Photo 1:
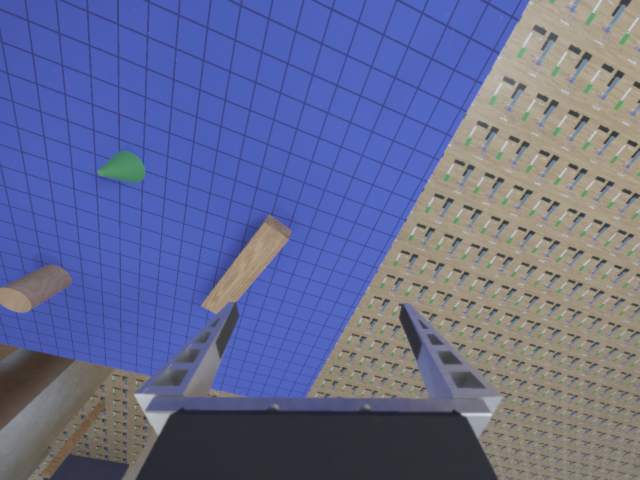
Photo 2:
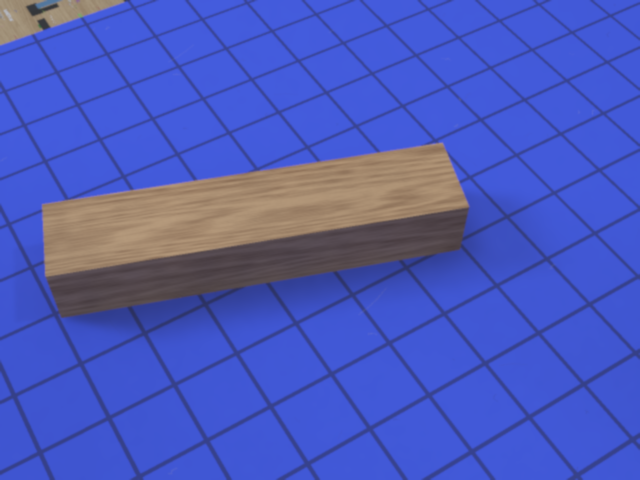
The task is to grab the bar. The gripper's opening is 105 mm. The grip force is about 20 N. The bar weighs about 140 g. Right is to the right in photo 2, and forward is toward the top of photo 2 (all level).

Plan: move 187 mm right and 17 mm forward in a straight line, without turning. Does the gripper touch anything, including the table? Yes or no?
No
